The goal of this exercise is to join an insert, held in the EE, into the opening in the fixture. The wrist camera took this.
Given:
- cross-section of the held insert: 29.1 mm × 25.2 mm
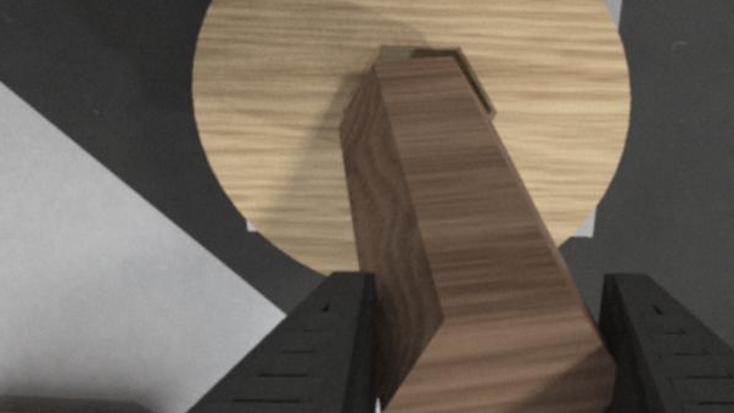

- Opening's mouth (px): (419, 110)

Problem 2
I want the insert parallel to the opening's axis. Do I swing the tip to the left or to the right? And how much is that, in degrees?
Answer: Right, 11°
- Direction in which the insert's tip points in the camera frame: [-0.20, -0.53, 0.82]
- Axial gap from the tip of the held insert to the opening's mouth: 10 mm
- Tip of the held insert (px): (415, 121)
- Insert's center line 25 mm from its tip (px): (436, 185)

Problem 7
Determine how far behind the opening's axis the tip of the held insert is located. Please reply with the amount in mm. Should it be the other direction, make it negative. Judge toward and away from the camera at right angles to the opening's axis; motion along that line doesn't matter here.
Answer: -2

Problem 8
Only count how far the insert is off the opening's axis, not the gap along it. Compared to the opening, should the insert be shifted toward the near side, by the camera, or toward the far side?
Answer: Toward the far side, 2 mm.
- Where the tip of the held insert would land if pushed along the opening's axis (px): (417, 101)
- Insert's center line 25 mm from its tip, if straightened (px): (407, 185)
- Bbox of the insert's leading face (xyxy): [342, 57, 484, 181]
